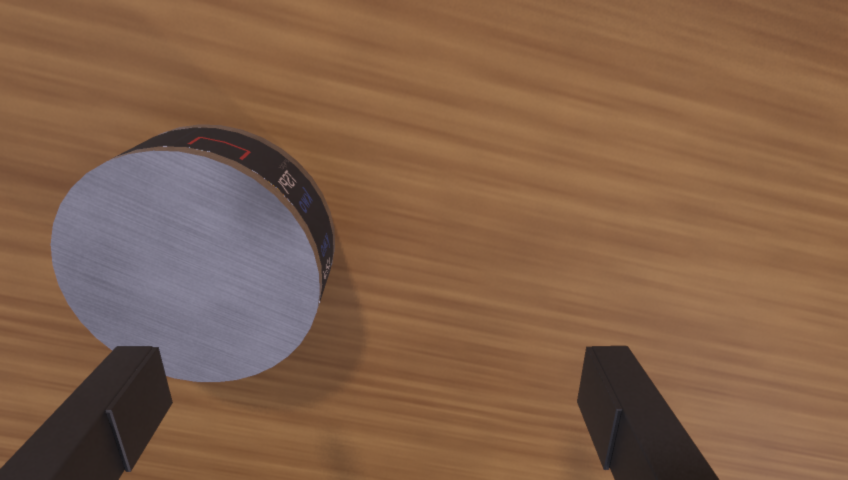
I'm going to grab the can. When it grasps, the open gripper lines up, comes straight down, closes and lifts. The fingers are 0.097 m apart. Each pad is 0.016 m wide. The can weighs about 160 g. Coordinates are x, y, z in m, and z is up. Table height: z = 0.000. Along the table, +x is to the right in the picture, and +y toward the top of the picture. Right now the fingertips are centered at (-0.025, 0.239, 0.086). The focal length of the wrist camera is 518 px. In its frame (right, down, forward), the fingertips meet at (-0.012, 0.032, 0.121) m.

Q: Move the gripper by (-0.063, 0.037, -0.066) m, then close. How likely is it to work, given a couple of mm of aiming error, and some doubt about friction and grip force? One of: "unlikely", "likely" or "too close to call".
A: unlikely

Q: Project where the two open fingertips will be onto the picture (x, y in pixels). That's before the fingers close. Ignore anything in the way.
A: (35, 147) and (340, 148)

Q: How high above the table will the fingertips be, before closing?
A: 0.020 m

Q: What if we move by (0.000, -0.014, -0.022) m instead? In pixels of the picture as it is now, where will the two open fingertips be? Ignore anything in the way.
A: (213, 364) and (553, 363)

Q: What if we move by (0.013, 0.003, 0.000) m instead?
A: (222, 365) and (639, 365)

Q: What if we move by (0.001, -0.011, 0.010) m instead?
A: (160, 441) and (589, 439)

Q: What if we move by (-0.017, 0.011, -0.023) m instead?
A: (131, 286) and (497, 286)
